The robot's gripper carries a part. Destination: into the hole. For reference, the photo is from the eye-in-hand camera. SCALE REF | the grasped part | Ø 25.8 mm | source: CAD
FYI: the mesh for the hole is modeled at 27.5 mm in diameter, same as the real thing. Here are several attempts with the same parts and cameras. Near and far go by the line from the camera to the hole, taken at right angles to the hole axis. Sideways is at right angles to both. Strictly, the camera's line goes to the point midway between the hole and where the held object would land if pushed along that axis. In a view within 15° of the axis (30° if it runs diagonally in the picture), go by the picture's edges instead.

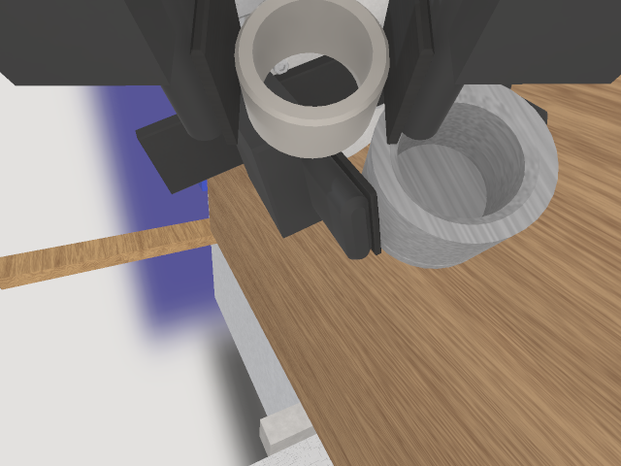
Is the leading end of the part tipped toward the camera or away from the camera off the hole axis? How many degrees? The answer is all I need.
3° away

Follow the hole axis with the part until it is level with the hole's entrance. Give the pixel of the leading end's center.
(310, 119)

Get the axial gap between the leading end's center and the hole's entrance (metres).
0.008

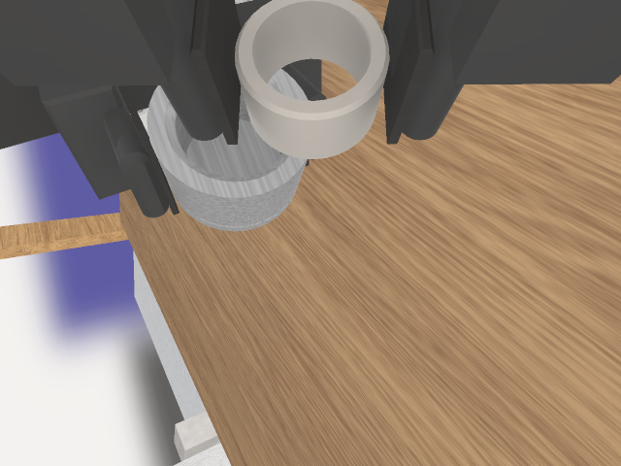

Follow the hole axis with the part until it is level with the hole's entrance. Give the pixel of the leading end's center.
(299, 144)

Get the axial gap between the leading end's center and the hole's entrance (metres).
0.018

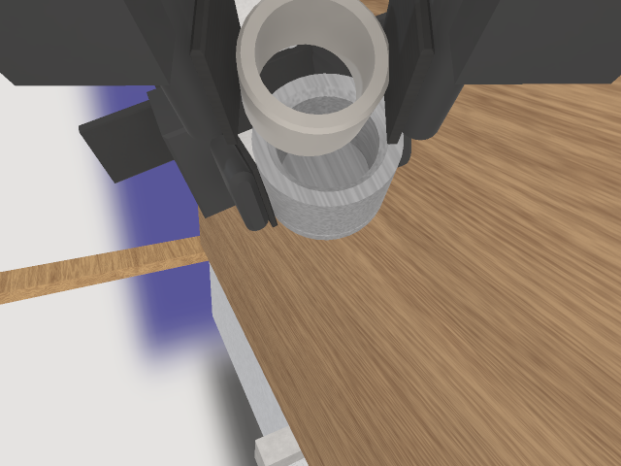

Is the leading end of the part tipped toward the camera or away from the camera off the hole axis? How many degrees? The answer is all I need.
14° away

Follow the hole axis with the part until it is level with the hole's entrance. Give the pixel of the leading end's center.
(308, 152)

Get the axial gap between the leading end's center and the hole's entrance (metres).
0.024

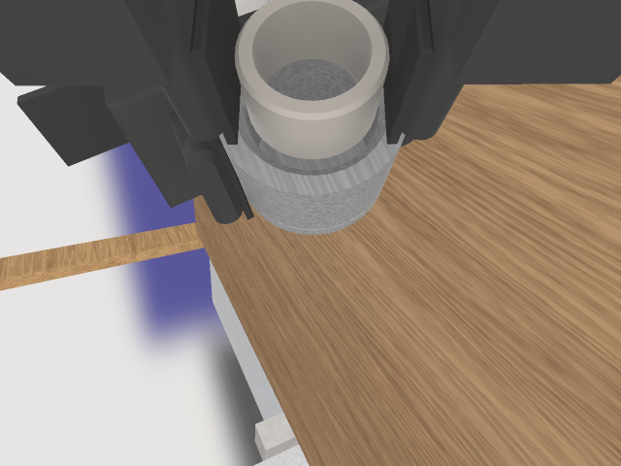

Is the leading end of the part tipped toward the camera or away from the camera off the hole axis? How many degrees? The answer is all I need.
0°

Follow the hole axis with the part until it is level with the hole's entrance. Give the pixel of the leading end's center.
(312, 103)

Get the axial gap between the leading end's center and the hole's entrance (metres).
0.001

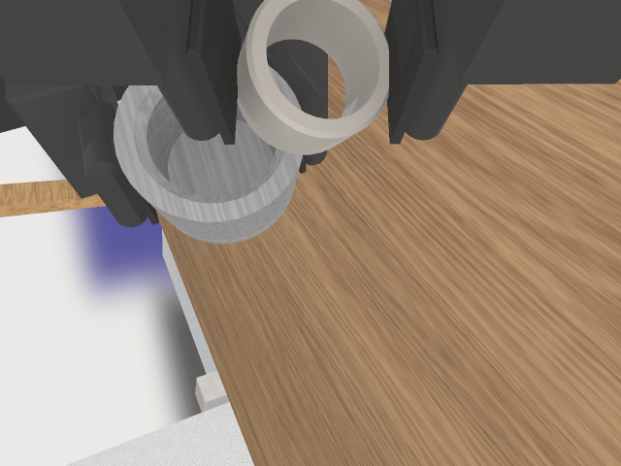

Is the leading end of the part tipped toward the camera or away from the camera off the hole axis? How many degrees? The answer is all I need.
10° away

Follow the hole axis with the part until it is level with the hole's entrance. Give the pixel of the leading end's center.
(296, 110)

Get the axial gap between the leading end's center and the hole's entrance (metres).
0.008

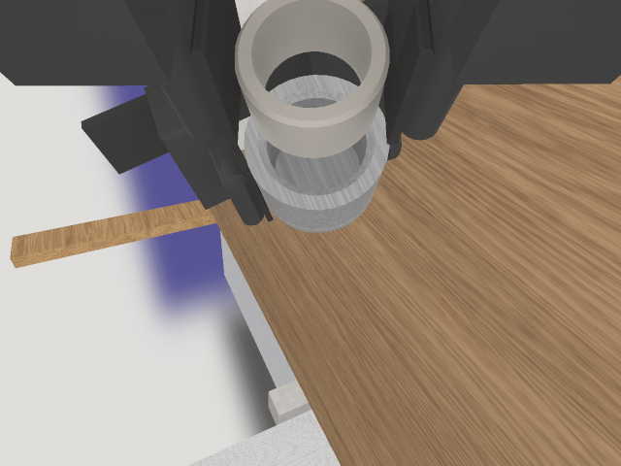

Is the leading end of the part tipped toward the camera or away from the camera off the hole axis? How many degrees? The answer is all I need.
2° away

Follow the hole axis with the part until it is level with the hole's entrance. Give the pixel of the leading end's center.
(315, 154)

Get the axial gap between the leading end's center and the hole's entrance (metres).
0.028
